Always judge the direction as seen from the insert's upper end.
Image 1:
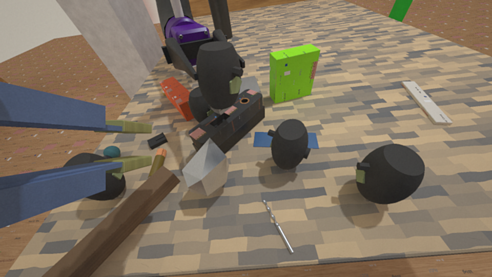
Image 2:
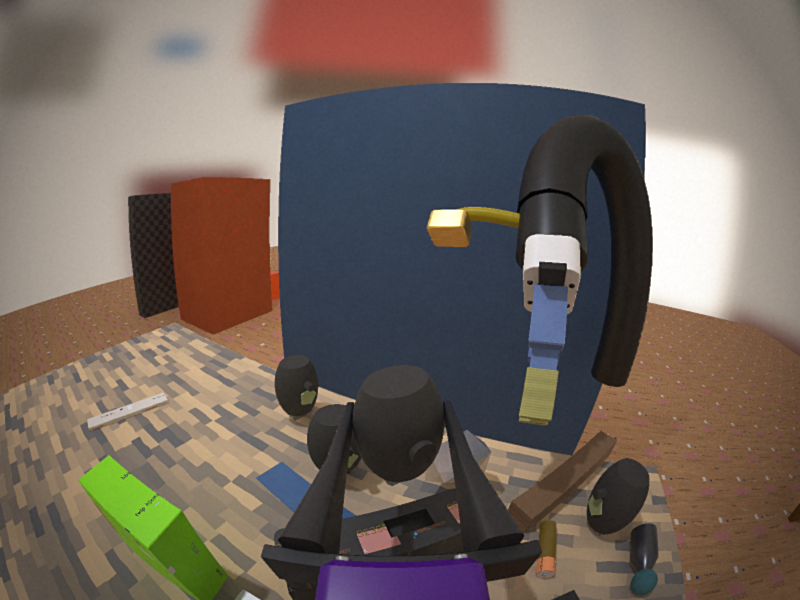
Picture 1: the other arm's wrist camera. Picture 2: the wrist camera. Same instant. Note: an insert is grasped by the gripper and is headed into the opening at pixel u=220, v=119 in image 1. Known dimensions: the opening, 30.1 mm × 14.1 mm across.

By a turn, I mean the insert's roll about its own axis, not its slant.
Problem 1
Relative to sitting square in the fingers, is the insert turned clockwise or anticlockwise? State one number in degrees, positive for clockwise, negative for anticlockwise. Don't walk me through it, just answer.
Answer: -29
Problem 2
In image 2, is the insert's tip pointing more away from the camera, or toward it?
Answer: Away
